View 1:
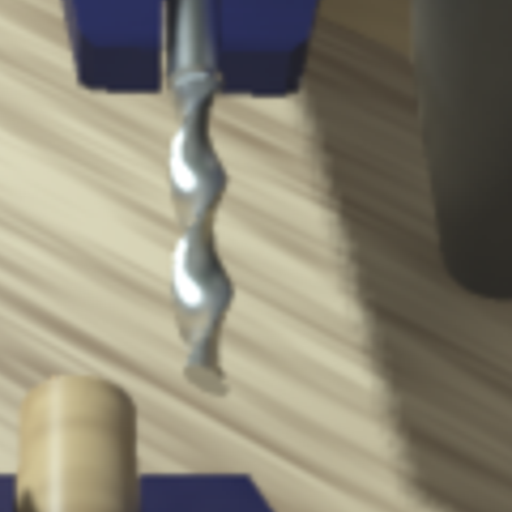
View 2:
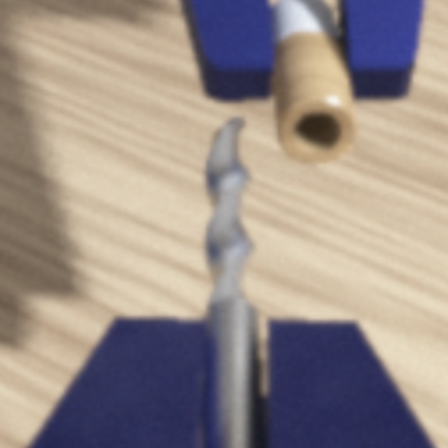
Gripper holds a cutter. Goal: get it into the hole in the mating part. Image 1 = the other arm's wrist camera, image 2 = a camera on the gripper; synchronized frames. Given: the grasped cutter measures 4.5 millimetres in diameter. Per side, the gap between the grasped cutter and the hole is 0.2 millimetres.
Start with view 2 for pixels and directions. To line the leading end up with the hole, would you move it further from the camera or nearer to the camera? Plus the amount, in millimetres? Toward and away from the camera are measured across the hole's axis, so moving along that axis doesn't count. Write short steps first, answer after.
View 2: leading end at [228, 132], hole at [317, 132]
View 1: leading end at [206, 380], hole at [78, 407]
Let g be the gap along the axis, d the offset away from view 2's camera, and s the offset to the right in view 2
s ≈ -8.6 mm
In view 2 it looks -1.3 mm out along the axis: 0.53 g + 0.85 d + 0.05 s = -1.3
In view 1 it looks 1.9 mm out along the axis: 0.79 g - 0.61 d + 0.07 s = 1.9
Solving: g = 1.6 mm, d = -2.0 mm
Answer: further, 2.0 mm

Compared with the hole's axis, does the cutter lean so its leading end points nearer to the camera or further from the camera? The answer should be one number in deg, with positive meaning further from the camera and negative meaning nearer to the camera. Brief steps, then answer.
Leading end at [228, 132]
30 mm back along its center line: [232, 321]
If it were straight, that would be at [239, 329]
The difference has a component of 7.8 px nearer to the camera
At about 9.95 px/mm, that's 7.8 / 9.95 = 0.8 mm
Its rear end leans asin(0.8 / 30) = 2° that way, so its leading end points further from the camera
Answer: 2
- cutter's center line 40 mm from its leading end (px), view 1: [192, 2]
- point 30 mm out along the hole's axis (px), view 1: [78, 113]
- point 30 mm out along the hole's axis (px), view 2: [347, 325]
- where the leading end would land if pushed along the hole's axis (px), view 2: [227, 124]
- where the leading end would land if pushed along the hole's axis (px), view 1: [207, 398]
